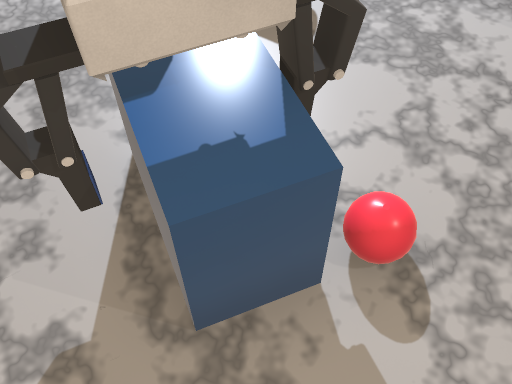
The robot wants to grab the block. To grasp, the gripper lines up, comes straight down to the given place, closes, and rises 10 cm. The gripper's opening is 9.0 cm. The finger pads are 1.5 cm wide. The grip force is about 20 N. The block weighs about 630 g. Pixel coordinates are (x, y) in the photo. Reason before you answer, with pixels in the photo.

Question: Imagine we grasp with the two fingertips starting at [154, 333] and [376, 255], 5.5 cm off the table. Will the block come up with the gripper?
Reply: Way in: clear.
Between the pads: nothing. They close 1.1 cm to the side of it.
Answer: No
